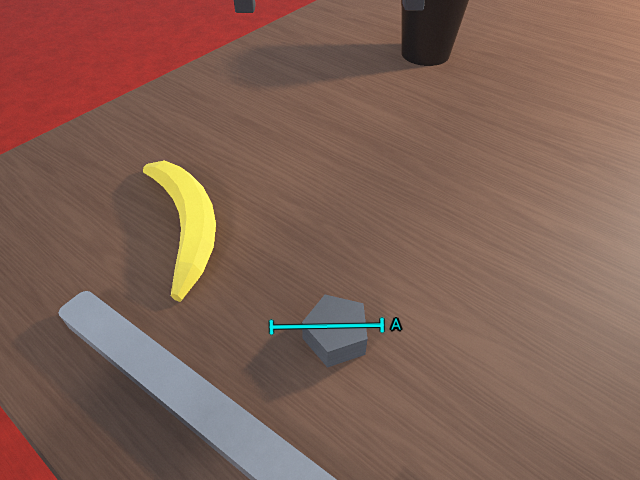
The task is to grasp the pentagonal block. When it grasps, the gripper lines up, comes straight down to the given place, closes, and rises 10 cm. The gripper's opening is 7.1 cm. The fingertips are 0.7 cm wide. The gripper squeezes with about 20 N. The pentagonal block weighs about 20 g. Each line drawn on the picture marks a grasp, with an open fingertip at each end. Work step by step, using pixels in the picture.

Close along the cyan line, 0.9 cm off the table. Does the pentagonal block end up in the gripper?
Open fingertips: [271, 327] and [382, 325]
Way in: clear.
The fingers overlap it by 1.1 cm from their tips.
Width at the pads: 3.9 cm
Once gripped, the pads press on it about 5° from head-on.
Weight: about 20 g
Center of mass: [336, 329], 0.4 cm horizontally from the middle of where it's gripped
The pads can hold that.
Answer: Yes.
